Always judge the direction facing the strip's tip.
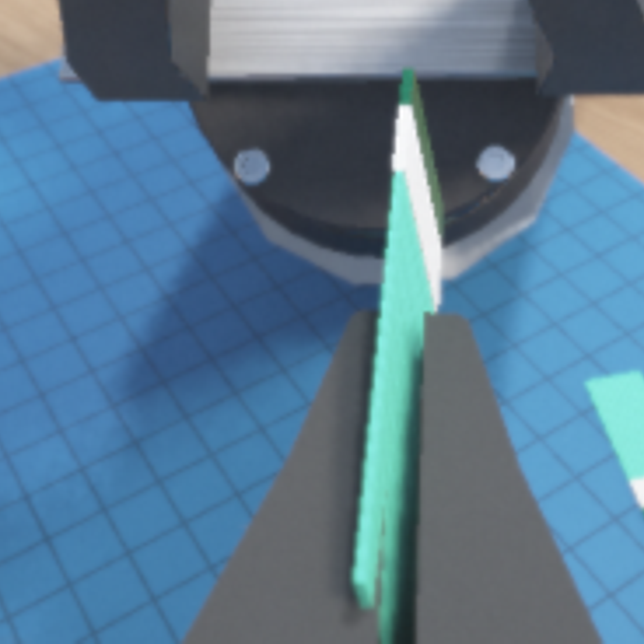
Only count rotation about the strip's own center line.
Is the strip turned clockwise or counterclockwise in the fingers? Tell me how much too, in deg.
11° clockwise

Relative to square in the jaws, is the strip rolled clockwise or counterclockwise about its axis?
clockwise
